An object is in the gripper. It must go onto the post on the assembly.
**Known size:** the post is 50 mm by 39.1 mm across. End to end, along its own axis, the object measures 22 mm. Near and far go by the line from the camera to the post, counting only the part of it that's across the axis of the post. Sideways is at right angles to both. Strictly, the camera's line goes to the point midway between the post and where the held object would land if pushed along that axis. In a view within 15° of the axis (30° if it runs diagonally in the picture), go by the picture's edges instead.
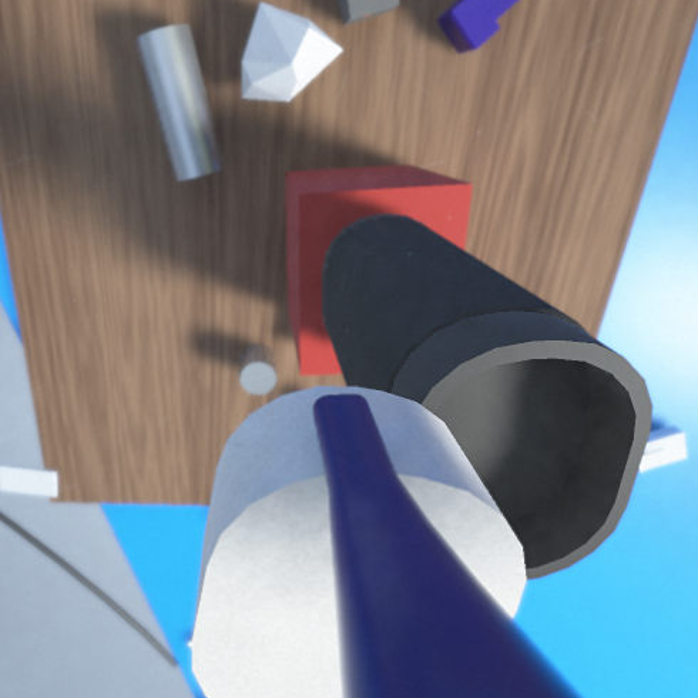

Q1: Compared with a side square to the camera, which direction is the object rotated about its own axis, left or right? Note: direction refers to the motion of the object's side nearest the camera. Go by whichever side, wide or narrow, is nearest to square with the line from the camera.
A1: Right
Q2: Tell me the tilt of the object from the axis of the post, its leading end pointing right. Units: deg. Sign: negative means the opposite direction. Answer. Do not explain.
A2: 0
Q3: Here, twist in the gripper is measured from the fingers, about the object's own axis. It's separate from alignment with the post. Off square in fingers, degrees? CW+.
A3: +13°
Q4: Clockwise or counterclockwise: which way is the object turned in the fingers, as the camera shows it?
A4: clockwise
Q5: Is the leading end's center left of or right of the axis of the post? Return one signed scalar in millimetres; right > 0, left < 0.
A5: -33
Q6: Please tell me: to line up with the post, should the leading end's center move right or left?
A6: Right
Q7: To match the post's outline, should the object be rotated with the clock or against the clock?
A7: against
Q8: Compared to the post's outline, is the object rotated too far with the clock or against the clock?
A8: with
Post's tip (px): (519, 475)
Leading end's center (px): (328, 518)
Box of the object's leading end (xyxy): [204, 385, 462, 623]
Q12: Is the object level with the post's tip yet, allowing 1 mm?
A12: Yes
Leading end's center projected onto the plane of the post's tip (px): (327, 515)
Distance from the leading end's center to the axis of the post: 33 mm
